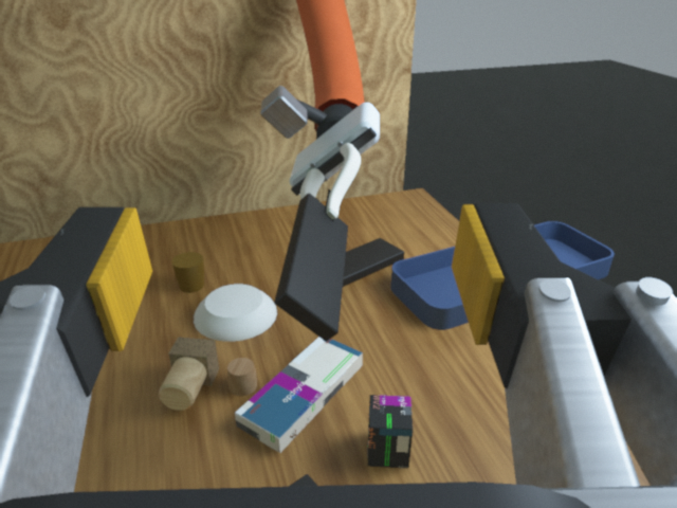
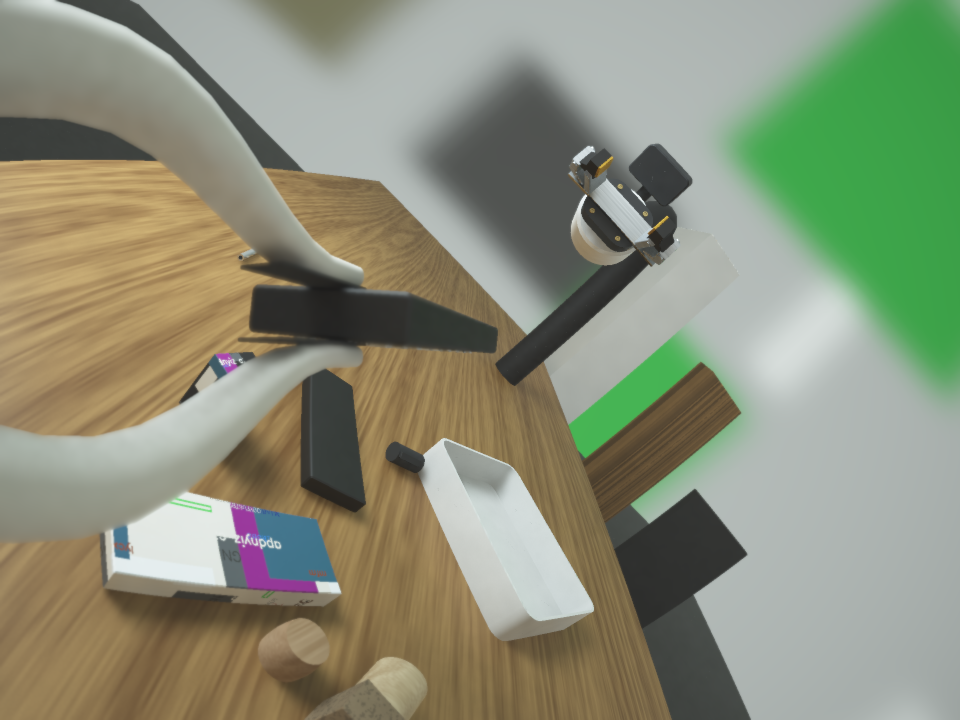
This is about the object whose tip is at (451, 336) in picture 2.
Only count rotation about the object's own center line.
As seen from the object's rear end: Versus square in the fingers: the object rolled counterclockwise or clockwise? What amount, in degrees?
6 degrees clockwise
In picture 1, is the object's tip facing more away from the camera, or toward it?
Toward
